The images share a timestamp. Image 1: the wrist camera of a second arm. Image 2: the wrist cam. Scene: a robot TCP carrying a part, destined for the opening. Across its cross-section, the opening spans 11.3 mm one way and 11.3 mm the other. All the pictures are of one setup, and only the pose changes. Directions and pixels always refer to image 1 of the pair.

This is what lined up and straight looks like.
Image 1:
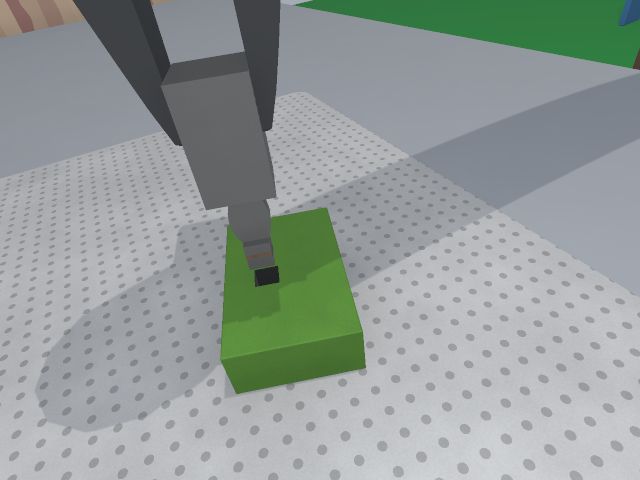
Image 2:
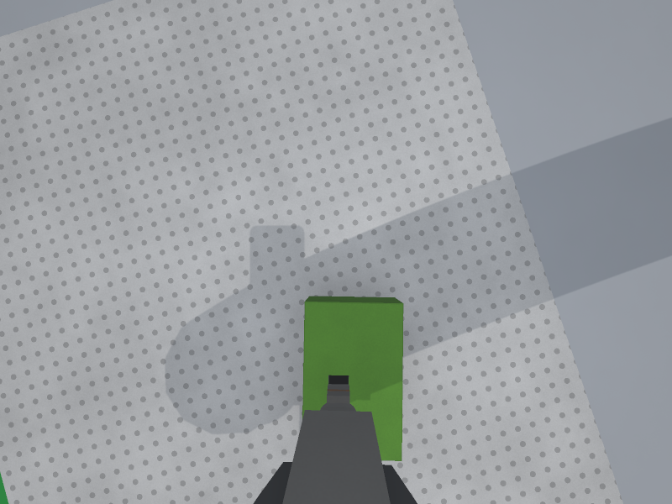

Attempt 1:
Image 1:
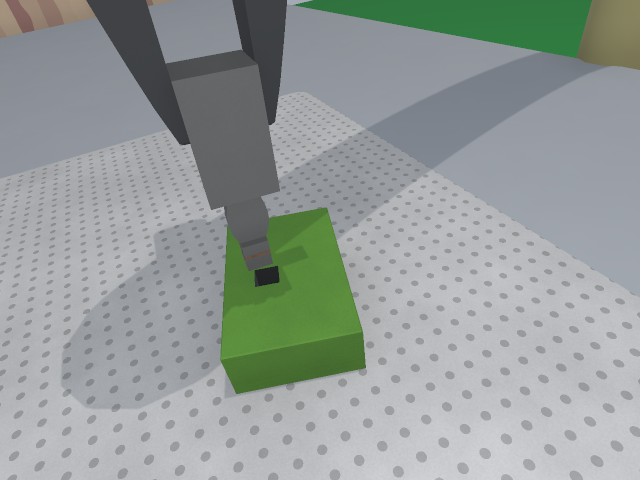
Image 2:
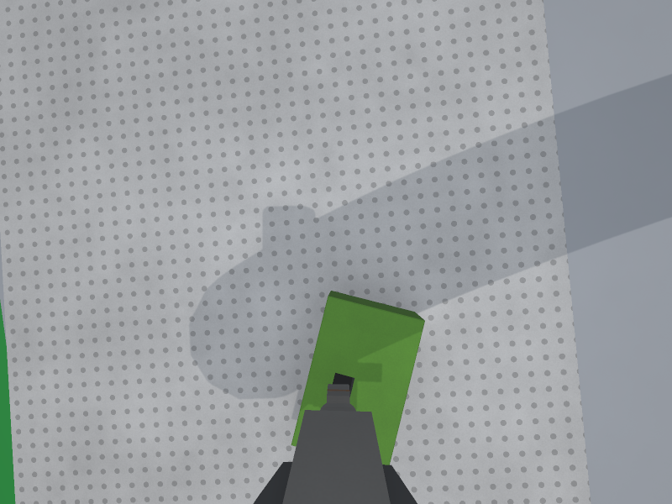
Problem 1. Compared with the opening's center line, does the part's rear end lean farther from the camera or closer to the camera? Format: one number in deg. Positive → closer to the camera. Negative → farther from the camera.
-1
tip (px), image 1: (257, 260)
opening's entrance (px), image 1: (266, 276)
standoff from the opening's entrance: 11 mm

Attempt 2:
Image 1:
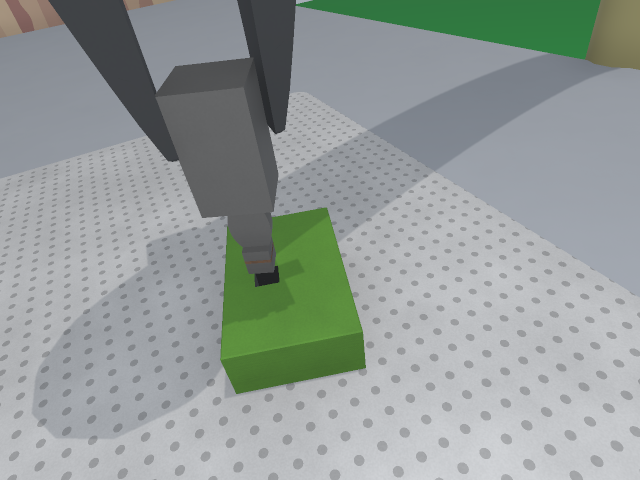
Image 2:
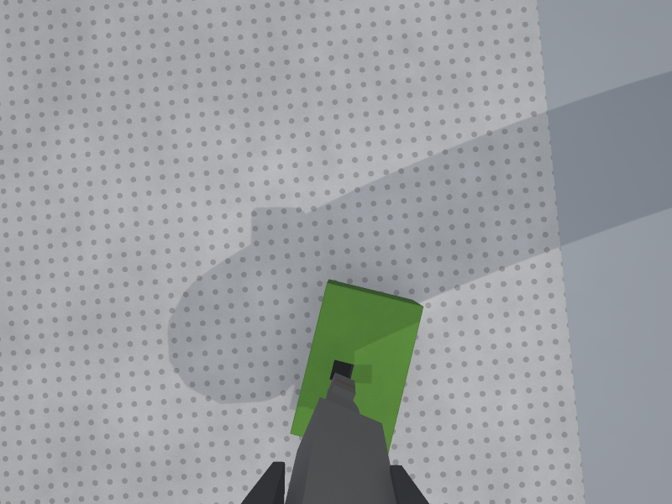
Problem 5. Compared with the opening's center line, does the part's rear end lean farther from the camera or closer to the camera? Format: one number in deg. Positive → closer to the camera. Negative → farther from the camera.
4
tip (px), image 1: (262, 264)
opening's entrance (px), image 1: (266, 276)
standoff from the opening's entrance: 10 mm

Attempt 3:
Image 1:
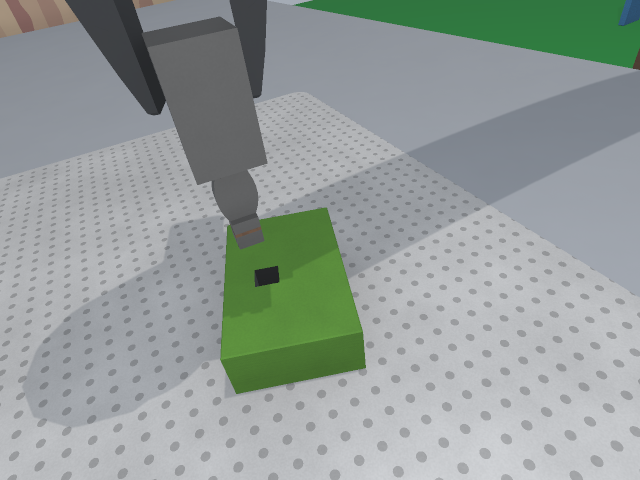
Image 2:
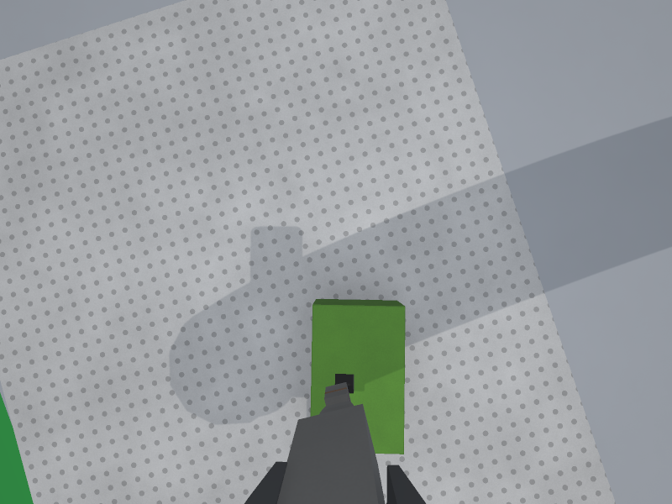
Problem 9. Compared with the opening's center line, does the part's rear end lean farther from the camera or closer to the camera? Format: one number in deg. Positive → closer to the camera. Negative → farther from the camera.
0
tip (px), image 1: (249, 238)
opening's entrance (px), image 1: (266, 276)
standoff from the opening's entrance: 21 mm
